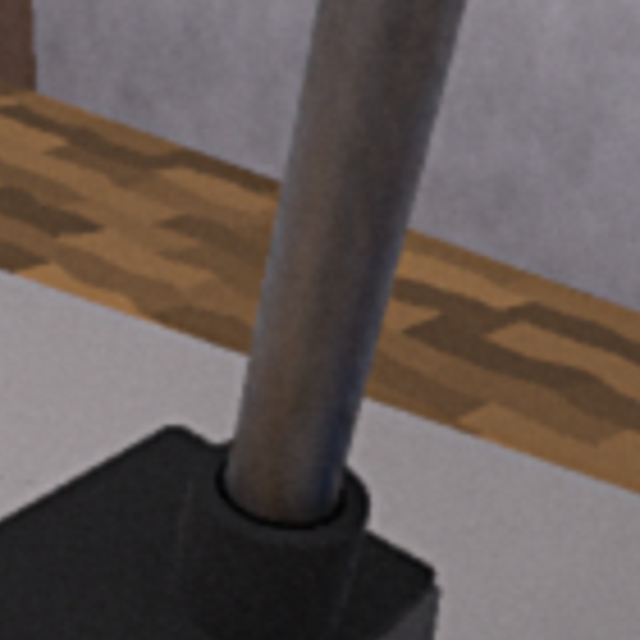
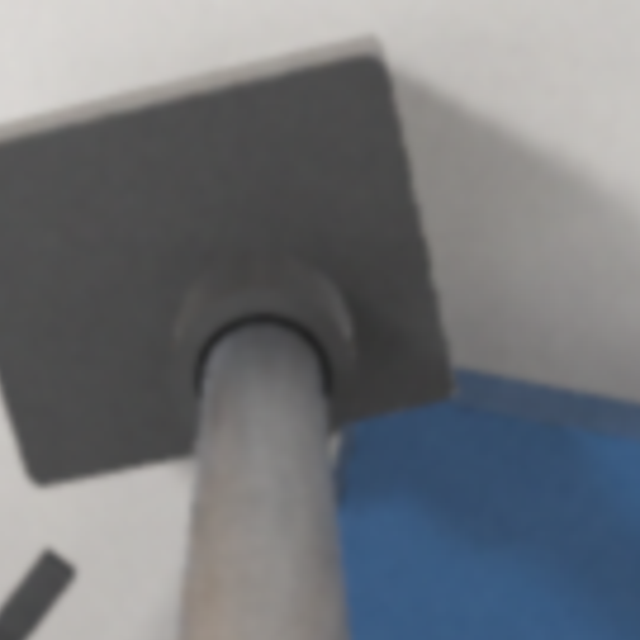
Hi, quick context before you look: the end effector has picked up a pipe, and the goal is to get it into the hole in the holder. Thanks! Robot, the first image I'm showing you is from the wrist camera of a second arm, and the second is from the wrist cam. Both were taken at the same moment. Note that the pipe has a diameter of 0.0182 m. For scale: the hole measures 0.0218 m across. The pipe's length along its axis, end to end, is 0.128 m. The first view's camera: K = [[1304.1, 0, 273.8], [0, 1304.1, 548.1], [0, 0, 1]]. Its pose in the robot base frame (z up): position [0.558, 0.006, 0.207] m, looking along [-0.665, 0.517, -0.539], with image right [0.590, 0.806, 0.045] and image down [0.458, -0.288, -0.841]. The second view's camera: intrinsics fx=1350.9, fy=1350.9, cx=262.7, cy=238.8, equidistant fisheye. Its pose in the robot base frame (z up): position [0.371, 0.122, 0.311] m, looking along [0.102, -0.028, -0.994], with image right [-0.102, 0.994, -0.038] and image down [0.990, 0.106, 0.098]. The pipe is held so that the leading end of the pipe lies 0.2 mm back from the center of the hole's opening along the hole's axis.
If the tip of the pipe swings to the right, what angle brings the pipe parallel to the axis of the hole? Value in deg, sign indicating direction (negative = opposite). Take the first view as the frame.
0.0
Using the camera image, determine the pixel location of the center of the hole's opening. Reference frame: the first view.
[281, 489]
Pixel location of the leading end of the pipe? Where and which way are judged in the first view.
[281, 488]
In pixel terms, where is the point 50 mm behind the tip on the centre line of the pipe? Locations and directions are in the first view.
[347, 196]
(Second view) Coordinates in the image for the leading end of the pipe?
[263, 379]
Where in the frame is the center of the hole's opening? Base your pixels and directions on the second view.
[263, 378]
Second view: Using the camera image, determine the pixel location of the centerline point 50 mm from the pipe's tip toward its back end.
[263, 522]
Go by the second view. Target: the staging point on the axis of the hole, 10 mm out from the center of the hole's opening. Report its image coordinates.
[263, 402]
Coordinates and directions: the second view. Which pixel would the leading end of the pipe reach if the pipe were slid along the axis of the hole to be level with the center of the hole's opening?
[263, 378]
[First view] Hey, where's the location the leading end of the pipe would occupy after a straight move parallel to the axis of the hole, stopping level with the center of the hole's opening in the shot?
[281, 489]
